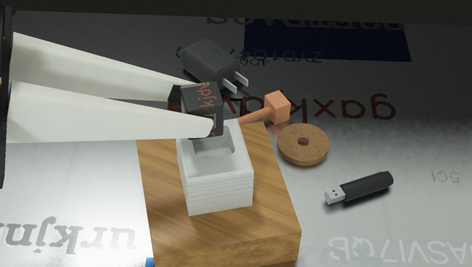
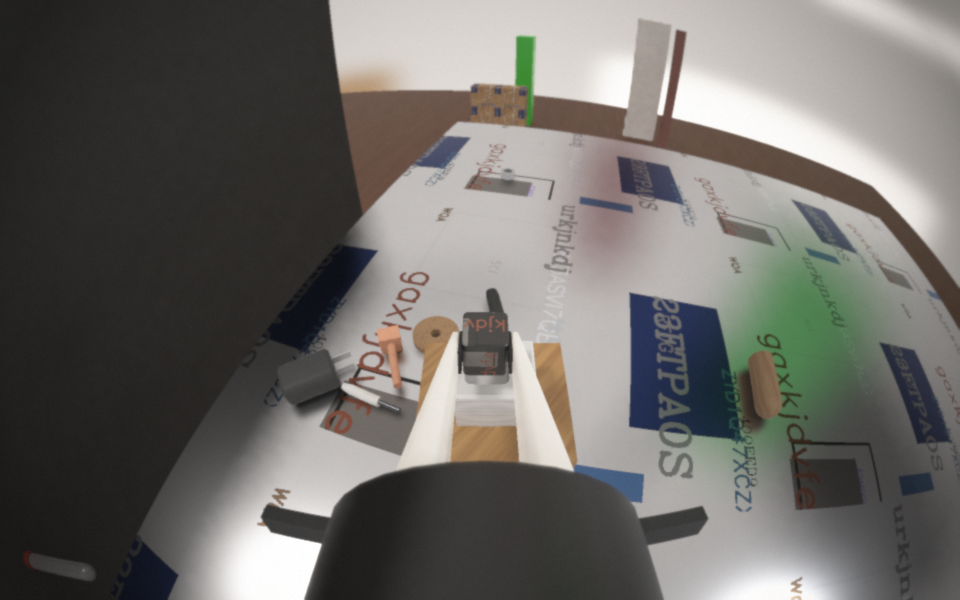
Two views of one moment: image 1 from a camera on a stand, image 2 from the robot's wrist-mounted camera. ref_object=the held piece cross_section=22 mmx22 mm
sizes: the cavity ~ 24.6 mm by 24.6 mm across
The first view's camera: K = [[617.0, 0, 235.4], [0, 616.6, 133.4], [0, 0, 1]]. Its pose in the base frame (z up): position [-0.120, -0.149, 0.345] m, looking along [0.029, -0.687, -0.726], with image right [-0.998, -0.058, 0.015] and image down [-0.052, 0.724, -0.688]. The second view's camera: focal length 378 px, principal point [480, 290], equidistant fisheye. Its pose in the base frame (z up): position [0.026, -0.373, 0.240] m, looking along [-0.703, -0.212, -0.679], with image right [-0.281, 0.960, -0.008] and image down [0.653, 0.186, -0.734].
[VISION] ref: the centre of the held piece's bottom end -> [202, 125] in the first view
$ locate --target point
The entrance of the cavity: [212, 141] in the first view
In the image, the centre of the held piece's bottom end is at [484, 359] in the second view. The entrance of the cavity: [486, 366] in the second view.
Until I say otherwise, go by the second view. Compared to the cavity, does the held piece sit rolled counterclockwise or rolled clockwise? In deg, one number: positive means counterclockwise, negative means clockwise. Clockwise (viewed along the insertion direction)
0.0
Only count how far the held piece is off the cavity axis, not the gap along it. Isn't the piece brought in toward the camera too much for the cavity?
Yes
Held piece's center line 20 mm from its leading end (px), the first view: [202, 101]
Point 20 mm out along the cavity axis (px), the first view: [212, 118]
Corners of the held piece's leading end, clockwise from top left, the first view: [182, 115], [216, 110], [223, 135], [188, 140]
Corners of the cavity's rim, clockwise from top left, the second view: [465, 348], [507, 348], [509, 384], [464, 384]
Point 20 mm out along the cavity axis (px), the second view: [487, 343]
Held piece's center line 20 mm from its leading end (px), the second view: [485, 334]
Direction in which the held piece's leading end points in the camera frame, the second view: [-0.01, 0.74, 0.67]
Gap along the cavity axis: 14.2 mm
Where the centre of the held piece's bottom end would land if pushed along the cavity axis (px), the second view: [484, 374]
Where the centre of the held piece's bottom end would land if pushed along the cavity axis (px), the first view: [203, 141]
